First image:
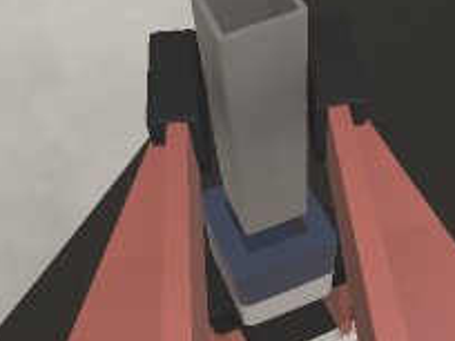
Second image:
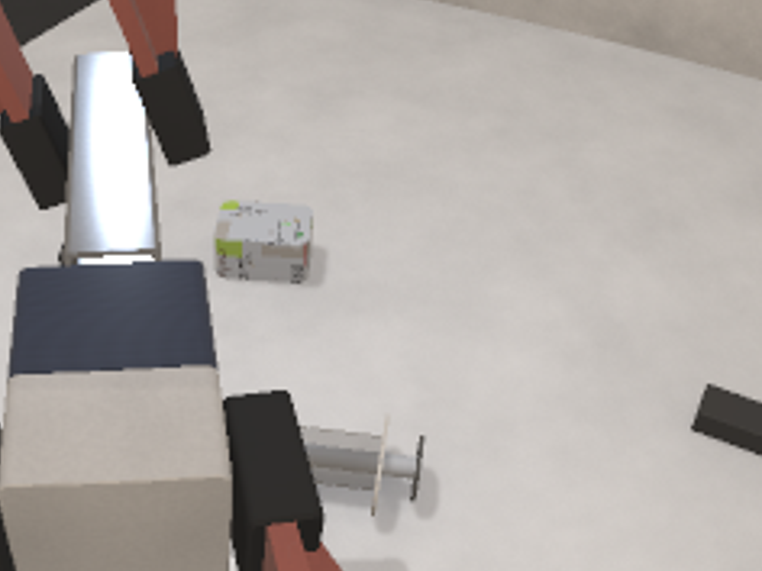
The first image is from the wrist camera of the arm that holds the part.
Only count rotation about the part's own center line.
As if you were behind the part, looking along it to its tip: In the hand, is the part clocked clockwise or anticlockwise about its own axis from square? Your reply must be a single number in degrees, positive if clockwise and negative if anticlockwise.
-18
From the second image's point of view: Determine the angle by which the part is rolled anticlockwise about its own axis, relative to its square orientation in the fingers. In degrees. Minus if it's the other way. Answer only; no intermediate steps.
-18
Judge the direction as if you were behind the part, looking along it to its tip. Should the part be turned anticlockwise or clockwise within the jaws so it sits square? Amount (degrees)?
Clockwise, 18°
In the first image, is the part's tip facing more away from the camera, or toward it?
Away
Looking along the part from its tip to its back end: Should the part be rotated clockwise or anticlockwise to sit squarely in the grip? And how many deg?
Anticlockwise, 18°
